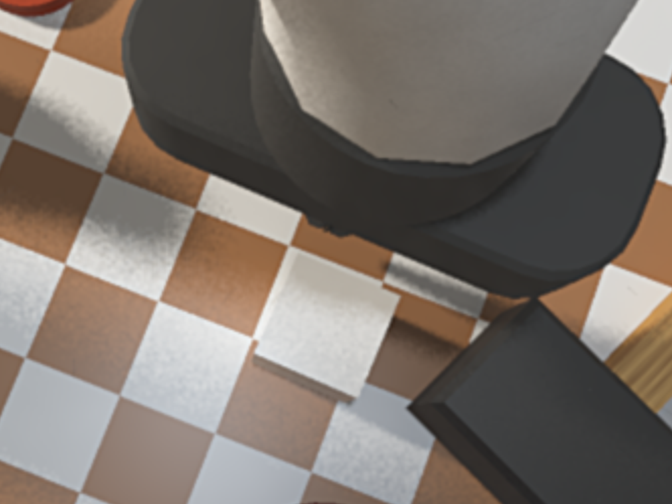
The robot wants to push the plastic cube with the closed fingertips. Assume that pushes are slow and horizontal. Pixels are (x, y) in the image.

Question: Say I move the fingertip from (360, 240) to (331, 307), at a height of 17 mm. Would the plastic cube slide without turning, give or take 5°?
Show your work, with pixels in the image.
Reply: In the image, it goes mostly down.
The center of mass is at (322, 330).
The push's line passes through the center of mass.
Pushing down, through the center of mass, slides it with almost no turn.
Answer: Yes
